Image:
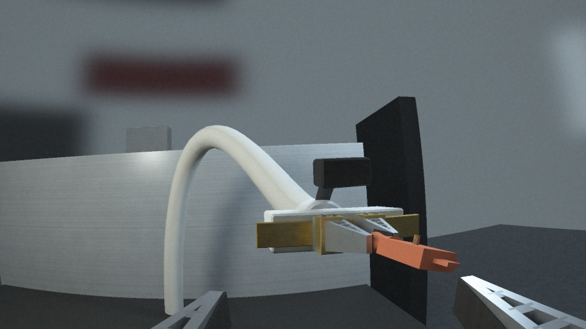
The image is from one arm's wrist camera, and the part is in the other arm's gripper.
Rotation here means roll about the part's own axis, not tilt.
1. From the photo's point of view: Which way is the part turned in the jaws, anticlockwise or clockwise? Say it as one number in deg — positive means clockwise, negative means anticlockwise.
14

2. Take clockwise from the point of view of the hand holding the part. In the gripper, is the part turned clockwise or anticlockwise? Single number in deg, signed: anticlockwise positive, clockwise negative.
14

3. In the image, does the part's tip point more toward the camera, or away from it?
Toward
